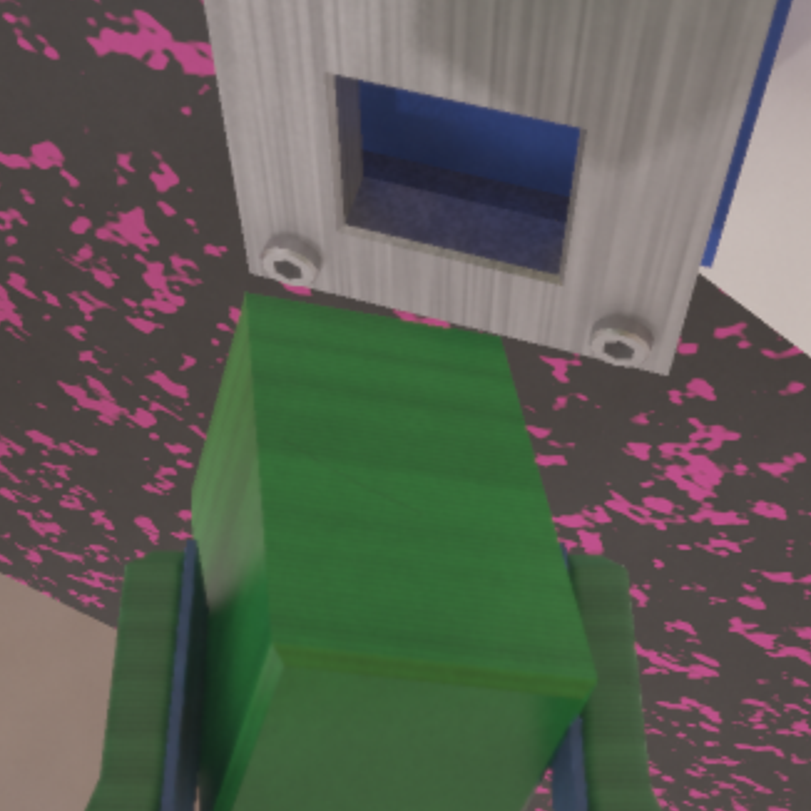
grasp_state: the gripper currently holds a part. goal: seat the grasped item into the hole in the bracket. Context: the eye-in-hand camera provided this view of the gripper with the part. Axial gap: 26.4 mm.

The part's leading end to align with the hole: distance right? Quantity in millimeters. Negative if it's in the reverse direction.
+2
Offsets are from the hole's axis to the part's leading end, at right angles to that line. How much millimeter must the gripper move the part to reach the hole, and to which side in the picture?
2 mm to the right
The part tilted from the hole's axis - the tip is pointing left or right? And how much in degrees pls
Left, 18°
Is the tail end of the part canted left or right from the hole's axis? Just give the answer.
Right
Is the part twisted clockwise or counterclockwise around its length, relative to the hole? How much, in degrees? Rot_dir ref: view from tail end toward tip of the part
Clockwise, 15°
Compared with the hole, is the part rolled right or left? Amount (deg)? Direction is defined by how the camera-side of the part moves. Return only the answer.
Right, 15°
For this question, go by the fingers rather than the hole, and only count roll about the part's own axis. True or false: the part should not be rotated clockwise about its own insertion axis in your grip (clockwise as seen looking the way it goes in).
True
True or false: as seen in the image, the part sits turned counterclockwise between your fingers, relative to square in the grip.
False
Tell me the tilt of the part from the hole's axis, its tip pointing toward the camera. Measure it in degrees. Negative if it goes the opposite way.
-27
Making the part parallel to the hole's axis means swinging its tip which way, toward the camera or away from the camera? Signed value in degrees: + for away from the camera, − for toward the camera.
-27
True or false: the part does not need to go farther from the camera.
False
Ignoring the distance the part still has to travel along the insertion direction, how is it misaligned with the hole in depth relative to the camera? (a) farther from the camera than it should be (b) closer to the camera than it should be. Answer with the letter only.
b
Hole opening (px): (450, 185)
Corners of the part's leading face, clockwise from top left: (254, 297), (484, 336), (415, 508), (203, 478)
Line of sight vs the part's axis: 39°
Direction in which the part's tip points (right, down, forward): [-0.10, -0.66, 0.75]
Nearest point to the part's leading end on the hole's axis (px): (366, 422)
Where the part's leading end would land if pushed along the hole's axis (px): (427, 172)
